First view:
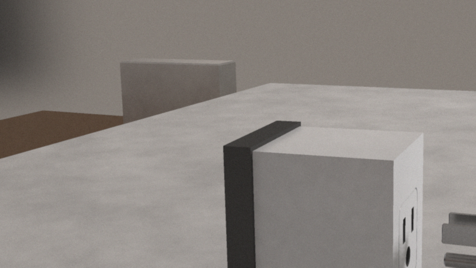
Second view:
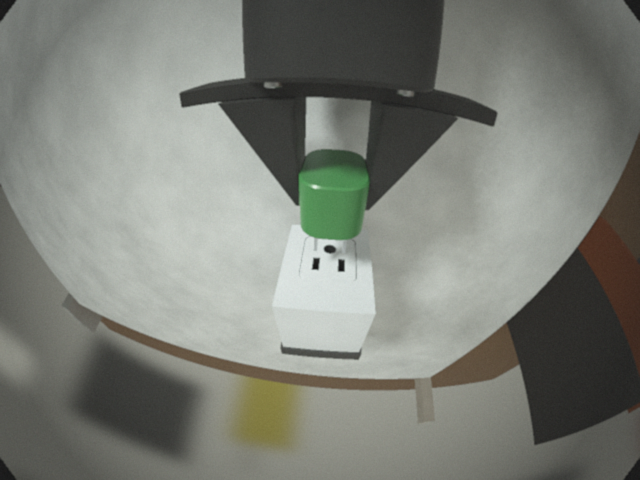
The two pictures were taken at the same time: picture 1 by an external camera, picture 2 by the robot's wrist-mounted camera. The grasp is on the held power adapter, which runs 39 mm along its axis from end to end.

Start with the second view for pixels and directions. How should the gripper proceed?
It's lined up and straight, so push it straight in.
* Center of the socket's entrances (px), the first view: x=408, y=239
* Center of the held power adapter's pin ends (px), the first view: x=445, y=242
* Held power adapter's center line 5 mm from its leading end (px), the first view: x=460, y=243
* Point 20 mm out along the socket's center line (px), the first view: x=470, y=246
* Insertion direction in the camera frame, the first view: [-0.91, -0.05, 0.41]
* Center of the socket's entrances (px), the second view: x=329, y=257
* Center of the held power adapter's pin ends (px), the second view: x=330, y=240
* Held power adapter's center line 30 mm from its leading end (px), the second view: x=333, y=185
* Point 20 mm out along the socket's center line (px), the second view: x=331, y=226
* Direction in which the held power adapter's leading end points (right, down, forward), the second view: [-0.02, 0.74, 0.68]
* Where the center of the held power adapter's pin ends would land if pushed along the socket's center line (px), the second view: x=329, y=257
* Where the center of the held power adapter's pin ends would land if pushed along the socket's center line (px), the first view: x=408, y=238
